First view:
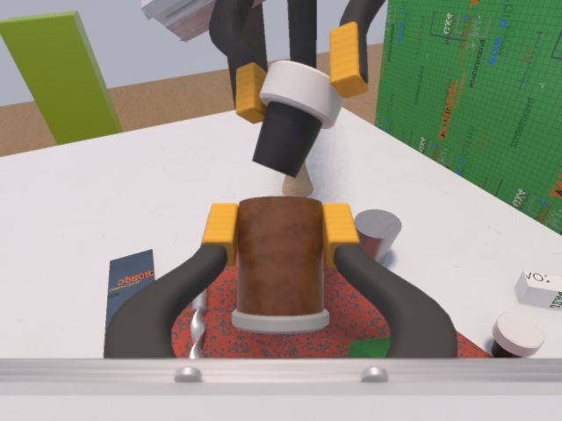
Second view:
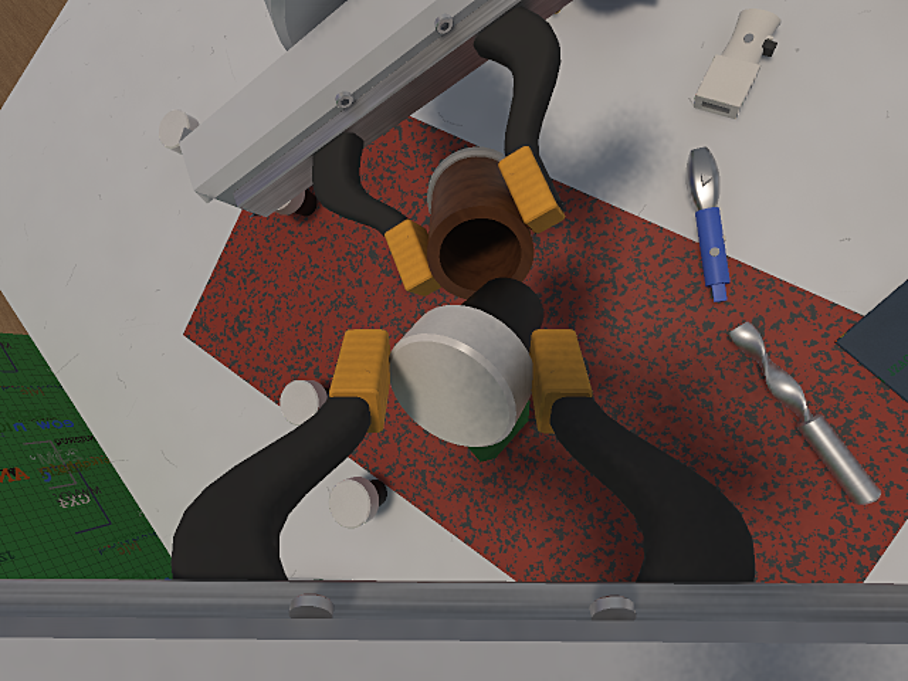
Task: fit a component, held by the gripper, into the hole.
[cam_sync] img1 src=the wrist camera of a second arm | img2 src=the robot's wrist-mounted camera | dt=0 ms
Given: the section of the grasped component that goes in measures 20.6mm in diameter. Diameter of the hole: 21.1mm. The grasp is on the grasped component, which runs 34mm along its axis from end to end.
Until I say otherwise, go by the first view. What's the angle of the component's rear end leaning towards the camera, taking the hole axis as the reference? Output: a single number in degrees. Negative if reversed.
15
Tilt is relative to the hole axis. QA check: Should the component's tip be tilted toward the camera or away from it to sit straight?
The tip should be tilted 15° toward the camera.
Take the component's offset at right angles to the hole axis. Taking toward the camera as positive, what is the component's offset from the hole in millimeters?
-9.2 mm
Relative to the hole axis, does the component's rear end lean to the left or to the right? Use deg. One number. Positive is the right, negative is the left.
22
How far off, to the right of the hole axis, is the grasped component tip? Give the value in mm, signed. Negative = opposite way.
-2.3
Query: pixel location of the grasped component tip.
(273, 169)
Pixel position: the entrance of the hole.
(280, 204)
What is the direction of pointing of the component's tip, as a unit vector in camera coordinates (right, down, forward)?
[-0.37, 0.92, 0.11]
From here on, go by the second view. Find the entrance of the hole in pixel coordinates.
(480, 256)
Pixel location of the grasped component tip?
(509, 308)
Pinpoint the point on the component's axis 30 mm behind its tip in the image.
(455, 384)
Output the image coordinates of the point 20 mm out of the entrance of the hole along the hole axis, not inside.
(483, 299)
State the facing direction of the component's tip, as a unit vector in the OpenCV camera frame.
[0.45, -0.57, 0.69]
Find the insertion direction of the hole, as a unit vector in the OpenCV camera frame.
[0.01, -0.63, 0.78]
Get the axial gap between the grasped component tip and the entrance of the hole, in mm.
14.4 mm
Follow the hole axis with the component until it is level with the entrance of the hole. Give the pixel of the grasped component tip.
(505, 277)
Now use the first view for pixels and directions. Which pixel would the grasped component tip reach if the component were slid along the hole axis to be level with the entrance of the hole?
(273, 208)
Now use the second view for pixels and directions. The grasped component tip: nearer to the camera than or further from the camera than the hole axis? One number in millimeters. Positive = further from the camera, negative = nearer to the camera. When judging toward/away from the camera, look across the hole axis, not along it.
7.3
